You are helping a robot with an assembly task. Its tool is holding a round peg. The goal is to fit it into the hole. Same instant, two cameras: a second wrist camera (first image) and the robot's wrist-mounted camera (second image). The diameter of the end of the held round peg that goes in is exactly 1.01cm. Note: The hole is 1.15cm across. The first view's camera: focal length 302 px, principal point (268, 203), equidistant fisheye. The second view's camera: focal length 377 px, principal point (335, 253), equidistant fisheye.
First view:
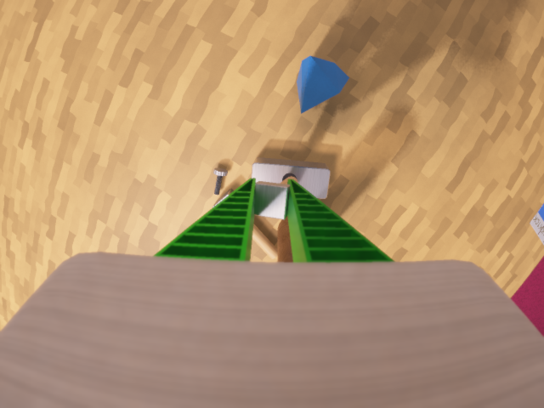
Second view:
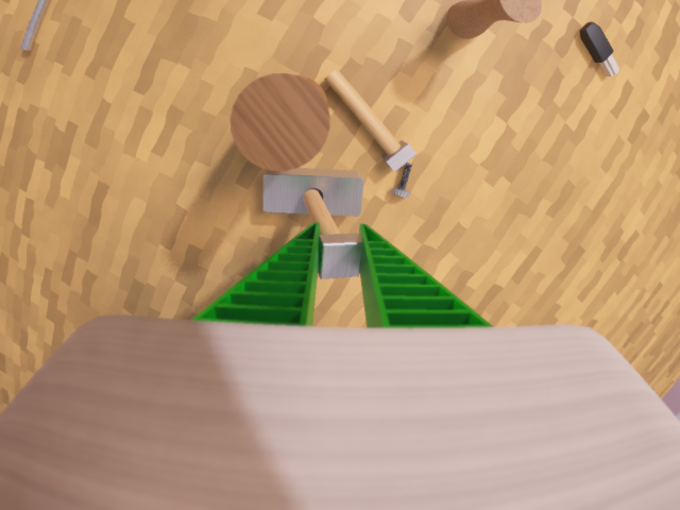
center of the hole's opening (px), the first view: (289, 180)
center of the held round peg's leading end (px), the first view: (291, 183)
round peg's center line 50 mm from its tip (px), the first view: (278, 194)
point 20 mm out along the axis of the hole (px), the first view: (289, 187)
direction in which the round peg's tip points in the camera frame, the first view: [0.24, -0.20, 0.95]
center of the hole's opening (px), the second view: (313, 196)
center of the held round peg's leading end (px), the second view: (311, 197)
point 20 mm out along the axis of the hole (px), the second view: (314, 206)
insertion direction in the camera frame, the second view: [-0.06, -0.41, 0.91]
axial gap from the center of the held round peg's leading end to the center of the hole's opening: 4 mm
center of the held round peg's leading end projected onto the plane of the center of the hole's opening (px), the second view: (311, 195)
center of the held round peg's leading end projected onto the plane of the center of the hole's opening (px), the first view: (291, 181)

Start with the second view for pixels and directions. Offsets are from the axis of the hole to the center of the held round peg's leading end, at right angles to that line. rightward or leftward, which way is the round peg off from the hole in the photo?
leftward

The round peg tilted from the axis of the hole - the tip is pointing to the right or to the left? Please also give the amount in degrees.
left, 10 degrees

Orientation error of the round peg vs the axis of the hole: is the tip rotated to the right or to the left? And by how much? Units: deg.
left, 10 degrees

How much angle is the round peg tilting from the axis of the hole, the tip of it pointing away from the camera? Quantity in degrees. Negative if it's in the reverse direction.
-7

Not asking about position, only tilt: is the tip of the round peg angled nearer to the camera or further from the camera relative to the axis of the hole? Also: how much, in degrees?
nearer, 7 degrees
